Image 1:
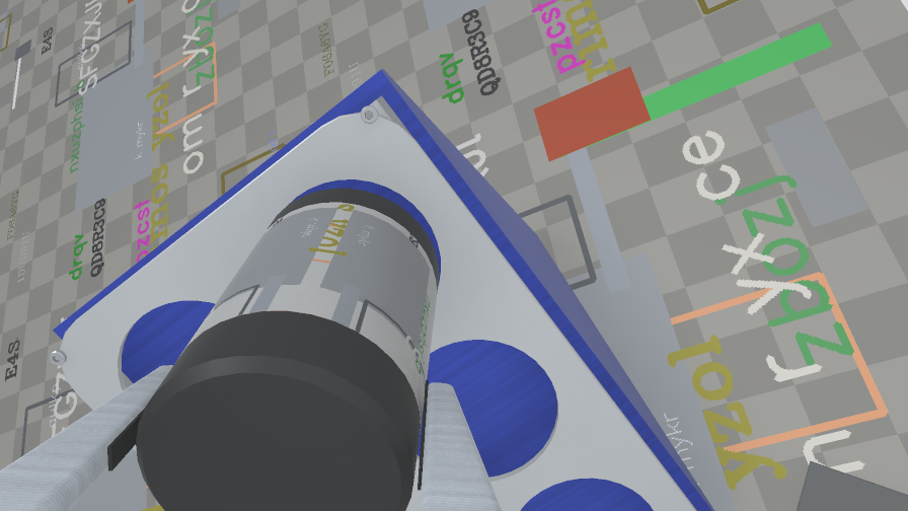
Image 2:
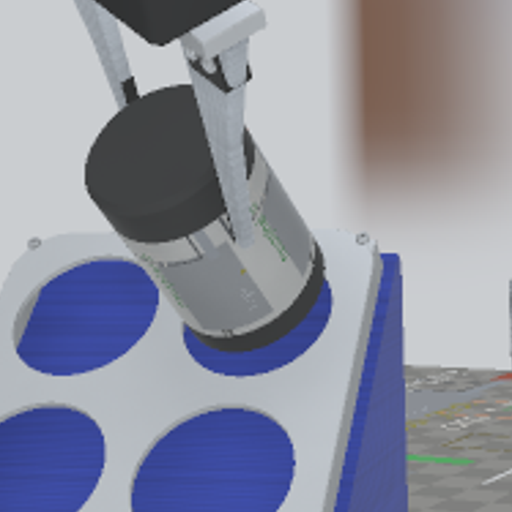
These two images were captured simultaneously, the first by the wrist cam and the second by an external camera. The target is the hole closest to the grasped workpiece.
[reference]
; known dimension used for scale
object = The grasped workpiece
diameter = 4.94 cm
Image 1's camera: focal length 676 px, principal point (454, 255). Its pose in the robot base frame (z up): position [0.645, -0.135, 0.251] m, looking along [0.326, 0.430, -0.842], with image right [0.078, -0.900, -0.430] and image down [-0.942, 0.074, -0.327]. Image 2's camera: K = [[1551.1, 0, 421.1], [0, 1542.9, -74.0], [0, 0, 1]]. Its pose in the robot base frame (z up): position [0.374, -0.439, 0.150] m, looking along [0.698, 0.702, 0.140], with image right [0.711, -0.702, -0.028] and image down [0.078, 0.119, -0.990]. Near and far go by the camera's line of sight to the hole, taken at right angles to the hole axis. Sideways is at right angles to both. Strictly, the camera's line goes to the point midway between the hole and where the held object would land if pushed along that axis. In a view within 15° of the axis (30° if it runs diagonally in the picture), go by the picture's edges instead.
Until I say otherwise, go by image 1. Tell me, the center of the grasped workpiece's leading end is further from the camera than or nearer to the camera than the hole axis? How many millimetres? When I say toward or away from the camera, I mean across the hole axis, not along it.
2.6 mm nearer

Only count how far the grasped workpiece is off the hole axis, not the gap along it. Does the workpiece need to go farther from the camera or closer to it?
Farther from the camera, by 2.6 mm.

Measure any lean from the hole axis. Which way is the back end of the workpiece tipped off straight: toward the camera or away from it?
The back end is tipped away from the camera.

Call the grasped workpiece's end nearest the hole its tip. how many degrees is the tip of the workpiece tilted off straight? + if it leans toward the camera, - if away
+9°

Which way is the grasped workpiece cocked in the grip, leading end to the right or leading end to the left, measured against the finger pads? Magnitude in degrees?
2° right
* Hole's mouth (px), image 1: (353, 265)
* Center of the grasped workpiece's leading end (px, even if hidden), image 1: (350, 268)
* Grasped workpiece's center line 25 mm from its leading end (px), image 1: (332, 316)
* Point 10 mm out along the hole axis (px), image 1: (348, 277)
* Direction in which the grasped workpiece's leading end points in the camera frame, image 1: [0.04, -0.45, 0.89]
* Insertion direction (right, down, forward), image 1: [0.01, -0.31, 0.95]
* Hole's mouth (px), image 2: (257, 312)
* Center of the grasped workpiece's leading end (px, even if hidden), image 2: (256, 289)
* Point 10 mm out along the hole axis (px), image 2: (249, 293)
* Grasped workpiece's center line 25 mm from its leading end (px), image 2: (227, 245)
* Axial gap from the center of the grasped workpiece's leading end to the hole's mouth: 10.0 mm
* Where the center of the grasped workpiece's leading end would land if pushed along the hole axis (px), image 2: (264, 308)
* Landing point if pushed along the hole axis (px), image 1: (355, 257)
